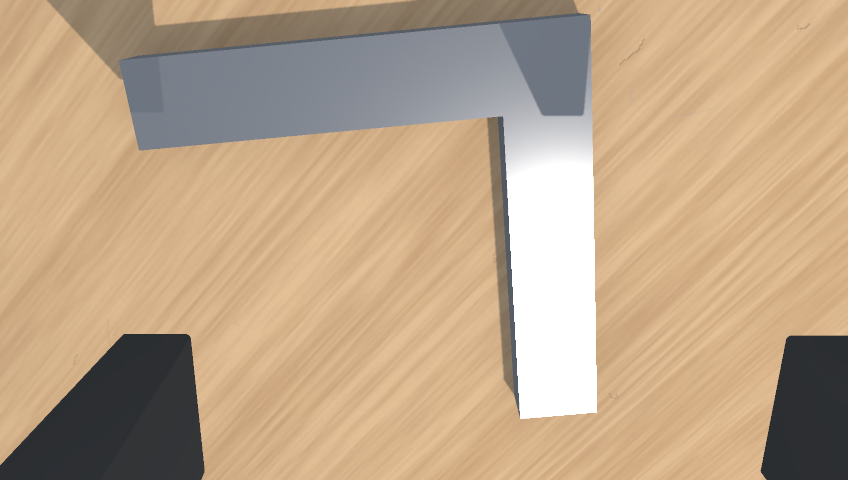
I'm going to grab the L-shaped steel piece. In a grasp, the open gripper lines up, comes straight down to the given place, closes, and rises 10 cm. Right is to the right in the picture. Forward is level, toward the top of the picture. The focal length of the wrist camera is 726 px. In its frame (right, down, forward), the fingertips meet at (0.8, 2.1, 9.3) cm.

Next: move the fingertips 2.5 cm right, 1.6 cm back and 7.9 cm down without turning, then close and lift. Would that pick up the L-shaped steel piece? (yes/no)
yes

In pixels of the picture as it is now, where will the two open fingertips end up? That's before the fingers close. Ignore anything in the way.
(401, 284) and (710, 285)

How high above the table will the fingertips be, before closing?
0.6 cm
